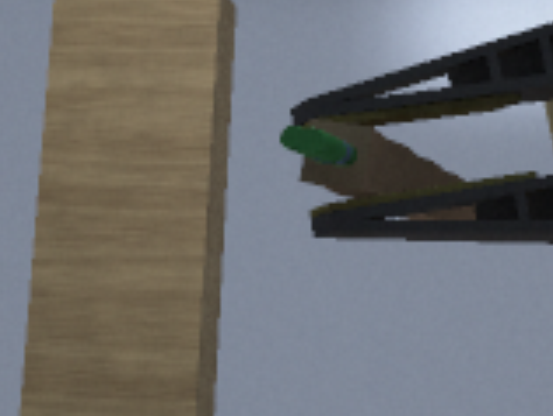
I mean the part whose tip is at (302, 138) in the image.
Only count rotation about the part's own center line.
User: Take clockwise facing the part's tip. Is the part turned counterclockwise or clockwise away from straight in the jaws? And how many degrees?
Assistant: clockwise, 19 deg
